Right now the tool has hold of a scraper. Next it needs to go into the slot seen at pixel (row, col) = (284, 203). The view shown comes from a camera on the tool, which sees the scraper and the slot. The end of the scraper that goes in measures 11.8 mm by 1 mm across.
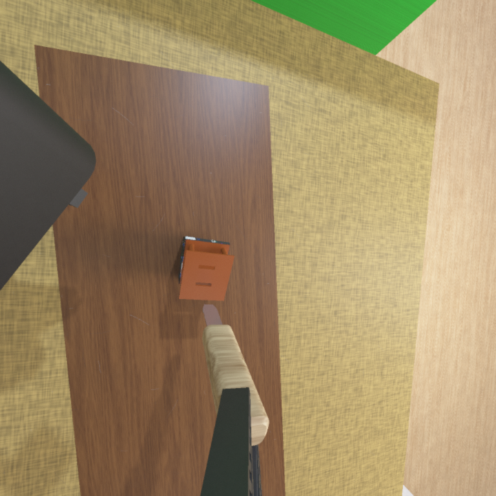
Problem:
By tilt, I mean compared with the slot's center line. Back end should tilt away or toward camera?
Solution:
away
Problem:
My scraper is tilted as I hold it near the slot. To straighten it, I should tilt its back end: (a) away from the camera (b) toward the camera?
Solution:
a
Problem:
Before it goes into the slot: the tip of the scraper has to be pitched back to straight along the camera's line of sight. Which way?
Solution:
Toward the lens
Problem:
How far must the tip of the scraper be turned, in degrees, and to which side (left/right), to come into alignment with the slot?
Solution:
4 degrees, right
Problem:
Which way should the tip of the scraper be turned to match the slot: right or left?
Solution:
Right
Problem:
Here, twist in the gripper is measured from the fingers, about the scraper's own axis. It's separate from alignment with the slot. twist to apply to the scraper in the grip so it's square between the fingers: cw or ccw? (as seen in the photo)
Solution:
ccw
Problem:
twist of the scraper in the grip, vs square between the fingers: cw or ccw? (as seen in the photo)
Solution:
cw
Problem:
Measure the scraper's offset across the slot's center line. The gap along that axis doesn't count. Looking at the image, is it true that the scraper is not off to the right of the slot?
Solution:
No
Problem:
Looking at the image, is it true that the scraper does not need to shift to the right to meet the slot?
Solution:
Yes
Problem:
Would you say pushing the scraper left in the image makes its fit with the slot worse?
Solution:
No
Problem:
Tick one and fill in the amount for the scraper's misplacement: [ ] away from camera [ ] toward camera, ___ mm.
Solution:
Away from camera, 10.1 mm
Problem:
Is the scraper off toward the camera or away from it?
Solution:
away
